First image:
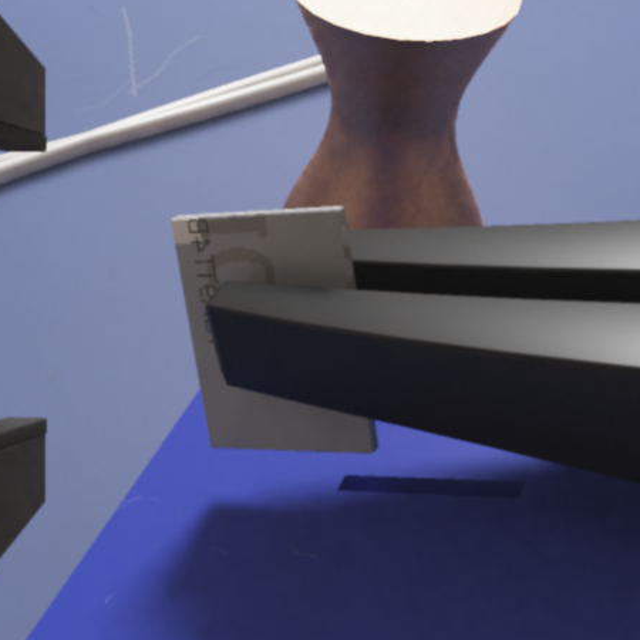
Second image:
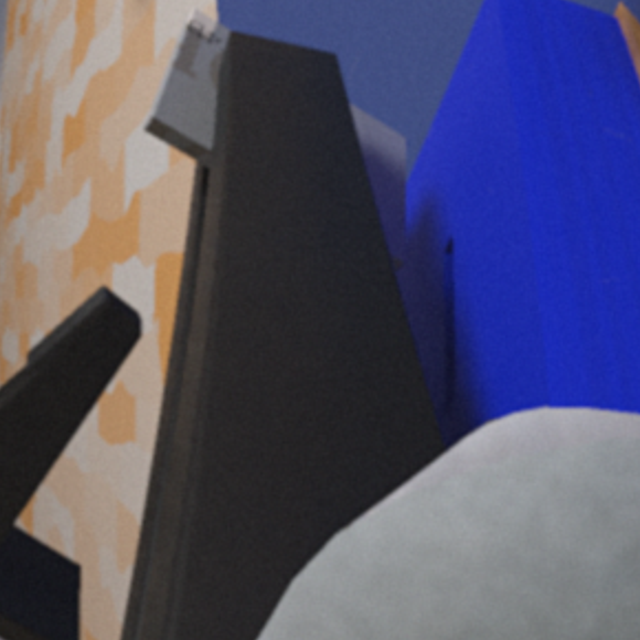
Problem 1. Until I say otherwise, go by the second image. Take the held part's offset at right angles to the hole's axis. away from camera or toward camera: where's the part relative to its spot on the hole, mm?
away from camera, 13.9 mm
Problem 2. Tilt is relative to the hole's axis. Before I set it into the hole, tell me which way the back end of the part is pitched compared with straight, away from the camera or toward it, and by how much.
Toward the camera by 12°
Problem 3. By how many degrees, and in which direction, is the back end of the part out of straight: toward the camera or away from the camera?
12°, toward the camera
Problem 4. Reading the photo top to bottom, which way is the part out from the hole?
Toward the top
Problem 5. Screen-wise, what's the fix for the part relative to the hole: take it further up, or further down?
Take it further down on the screen.
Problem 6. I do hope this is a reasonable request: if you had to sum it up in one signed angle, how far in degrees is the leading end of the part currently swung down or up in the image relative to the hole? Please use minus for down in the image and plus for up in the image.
-13°
